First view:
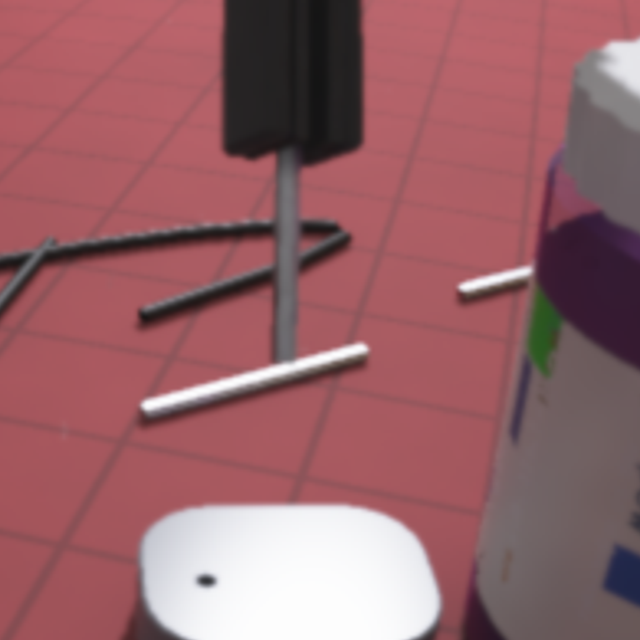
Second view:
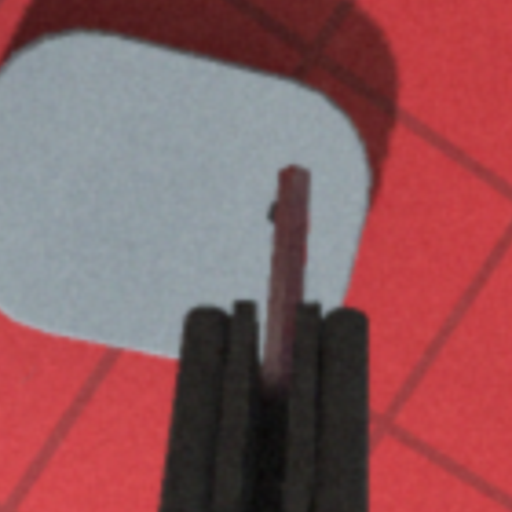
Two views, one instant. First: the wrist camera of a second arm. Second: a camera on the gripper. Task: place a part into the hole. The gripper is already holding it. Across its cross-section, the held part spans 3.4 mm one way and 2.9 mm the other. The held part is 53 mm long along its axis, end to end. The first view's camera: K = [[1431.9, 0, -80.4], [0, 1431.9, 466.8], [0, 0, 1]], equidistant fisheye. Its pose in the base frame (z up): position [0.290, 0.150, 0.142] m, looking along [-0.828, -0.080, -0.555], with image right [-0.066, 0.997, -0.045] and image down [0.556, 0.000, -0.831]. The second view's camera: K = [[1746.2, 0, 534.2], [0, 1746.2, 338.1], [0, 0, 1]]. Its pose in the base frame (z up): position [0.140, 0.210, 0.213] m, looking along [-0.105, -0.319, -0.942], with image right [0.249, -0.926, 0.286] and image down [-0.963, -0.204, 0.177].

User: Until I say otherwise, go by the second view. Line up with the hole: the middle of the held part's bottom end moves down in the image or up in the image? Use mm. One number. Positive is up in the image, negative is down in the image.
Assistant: -8.0
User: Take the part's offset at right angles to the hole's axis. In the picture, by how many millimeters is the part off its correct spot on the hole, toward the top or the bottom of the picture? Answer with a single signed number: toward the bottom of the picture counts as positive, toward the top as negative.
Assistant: -8.0 mm
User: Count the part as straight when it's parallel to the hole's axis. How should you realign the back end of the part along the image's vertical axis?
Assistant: Tilt it up
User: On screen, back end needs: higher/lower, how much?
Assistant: Higher, 31°
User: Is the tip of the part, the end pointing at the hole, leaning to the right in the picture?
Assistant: Yes
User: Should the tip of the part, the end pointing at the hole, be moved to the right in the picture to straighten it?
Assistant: No
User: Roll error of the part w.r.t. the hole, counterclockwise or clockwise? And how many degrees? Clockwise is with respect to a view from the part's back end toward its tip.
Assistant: Unclear from this view: somewhere between 1° clockwise and 29° counterclockwise. A closer look or another angle would help.
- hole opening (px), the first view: (206, 580)
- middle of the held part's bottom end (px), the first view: (283, 365)
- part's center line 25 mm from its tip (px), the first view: (288, 173)
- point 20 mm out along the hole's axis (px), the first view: (216, 467)
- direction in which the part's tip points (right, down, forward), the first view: [-0.05, 1.00, 0.02]
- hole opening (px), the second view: (282, 214)
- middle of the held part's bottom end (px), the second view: (294, 176)
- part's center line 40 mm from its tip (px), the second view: (272, 490)
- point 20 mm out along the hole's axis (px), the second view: (311, 234)
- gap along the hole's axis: 40.1 mm
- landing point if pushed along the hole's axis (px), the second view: (240, 145)
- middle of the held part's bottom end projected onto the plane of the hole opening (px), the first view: (256, 608)
